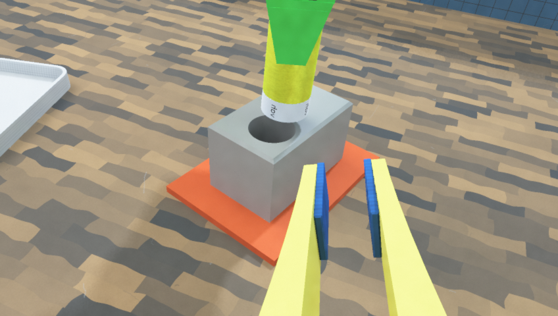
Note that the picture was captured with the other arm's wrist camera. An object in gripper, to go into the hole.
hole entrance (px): [272, 128]
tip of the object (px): [284, 109]
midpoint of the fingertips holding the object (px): [291, 48]
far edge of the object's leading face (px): [285, 97]
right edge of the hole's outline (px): [295, 130]
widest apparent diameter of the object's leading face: 47 px
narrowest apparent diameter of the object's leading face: 26 px
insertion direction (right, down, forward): [-0.06, 0.77, 0.64]
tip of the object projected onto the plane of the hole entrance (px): [283, 123]

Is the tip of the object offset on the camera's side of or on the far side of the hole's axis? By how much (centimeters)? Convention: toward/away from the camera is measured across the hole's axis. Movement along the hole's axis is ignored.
far side, 0.5 cm

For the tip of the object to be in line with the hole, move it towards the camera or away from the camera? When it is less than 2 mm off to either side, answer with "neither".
towards

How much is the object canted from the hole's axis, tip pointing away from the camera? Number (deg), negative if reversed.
0

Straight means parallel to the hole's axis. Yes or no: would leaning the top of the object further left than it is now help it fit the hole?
yes

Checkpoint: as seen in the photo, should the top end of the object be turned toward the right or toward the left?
left
